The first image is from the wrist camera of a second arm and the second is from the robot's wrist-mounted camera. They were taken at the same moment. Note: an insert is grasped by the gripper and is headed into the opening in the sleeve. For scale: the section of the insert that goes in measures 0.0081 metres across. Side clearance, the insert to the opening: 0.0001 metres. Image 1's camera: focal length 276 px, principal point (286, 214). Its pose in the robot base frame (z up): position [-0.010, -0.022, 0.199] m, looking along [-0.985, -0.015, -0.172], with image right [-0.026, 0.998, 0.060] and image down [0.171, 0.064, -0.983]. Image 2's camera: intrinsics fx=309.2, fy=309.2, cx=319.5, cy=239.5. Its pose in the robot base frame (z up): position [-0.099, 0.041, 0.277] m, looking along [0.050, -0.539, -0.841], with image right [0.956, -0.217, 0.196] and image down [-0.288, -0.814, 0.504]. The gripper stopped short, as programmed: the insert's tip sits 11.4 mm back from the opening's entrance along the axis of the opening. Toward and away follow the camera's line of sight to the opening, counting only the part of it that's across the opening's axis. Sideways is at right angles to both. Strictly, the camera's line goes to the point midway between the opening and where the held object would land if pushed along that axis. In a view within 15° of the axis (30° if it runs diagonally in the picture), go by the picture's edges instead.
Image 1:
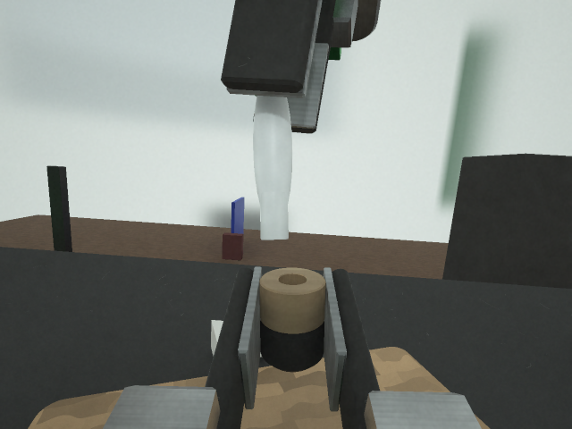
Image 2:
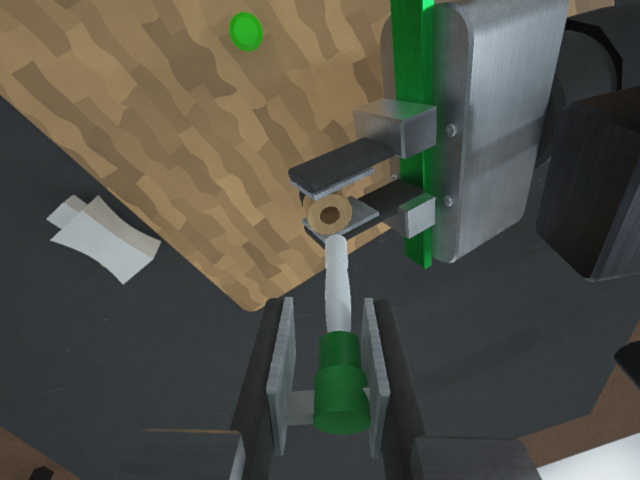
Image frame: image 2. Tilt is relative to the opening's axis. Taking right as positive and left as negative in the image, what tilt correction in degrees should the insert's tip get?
-14°

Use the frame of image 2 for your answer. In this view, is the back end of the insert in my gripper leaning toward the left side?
Yes
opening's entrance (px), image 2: (330, 215)
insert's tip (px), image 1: (274, 239)

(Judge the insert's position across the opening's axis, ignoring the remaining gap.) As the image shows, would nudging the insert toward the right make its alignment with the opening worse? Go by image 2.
No
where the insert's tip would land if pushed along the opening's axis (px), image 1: (274, 276)
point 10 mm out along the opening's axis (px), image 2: (336, 228)

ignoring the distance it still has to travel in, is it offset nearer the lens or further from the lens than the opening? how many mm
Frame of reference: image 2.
further from the lens, 4.9 mm
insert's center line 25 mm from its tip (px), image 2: (337, 290)
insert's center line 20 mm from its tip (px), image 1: (273, 171)
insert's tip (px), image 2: (336, 242)
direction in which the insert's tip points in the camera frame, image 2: [0.02, -0.63, 0.78]
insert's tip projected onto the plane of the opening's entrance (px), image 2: (329, 227)
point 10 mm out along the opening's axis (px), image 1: (292, 245)
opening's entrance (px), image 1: (292, 278)

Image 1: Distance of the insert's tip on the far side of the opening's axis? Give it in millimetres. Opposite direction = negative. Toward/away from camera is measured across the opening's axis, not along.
+1.5

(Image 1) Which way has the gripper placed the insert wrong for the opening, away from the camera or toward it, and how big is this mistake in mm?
Away from the camera, 1.5 mm.
